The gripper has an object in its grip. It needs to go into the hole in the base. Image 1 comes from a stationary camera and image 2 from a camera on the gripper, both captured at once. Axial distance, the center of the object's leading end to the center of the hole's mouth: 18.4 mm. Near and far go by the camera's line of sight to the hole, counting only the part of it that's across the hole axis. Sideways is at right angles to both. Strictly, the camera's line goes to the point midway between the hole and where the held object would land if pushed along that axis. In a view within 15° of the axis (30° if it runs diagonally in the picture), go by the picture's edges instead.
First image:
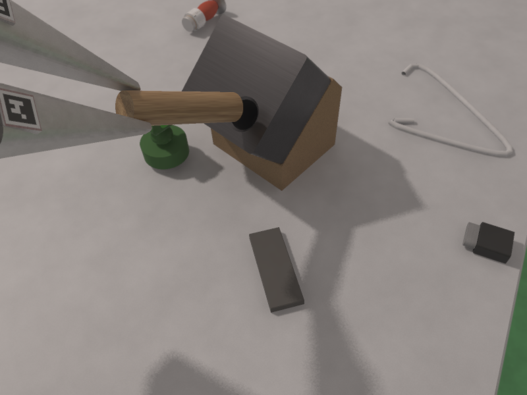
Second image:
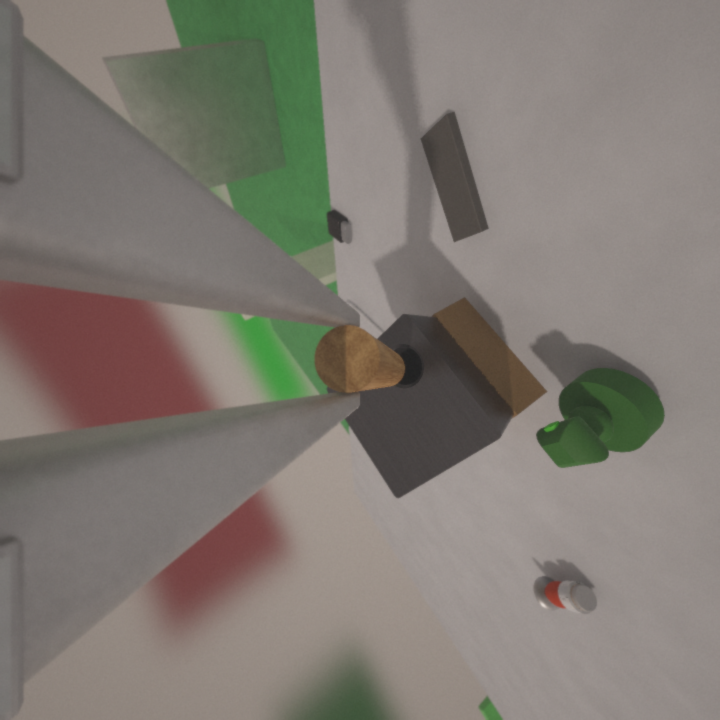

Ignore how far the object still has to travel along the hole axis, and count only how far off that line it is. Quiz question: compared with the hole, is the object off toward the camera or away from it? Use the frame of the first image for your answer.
Toward it
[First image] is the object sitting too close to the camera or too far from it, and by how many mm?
too close to the camera, 1.7 mm
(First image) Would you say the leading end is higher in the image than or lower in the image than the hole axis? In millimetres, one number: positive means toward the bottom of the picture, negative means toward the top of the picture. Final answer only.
-1.2
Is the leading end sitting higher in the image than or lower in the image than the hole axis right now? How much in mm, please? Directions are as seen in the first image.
1.2 mm higher
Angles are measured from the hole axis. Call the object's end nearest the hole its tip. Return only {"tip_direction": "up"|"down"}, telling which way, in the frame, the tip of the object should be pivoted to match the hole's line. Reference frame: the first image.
{"tip_direction": "down"}
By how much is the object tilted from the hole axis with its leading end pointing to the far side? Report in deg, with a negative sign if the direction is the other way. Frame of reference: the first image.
-8
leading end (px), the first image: [232, 107]
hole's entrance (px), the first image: [243, 114]
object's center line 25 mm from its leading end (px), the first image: [207, 107]
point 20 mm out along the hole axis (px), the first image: [229, 107]
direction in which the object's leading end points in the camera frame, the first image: [0.68, -0.15, 0.72]
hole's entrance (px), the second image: [402, 366]
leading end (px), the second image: [386, 368]
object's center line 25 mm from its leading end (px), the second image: [379, 366]
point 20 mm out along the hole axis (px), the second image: [388, 369]
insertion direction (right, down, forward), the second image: [0.53, -0.08, 0.84]
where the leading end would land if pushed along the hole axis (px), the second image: [399, 365]
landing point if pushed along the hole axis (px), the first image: [245, 113]
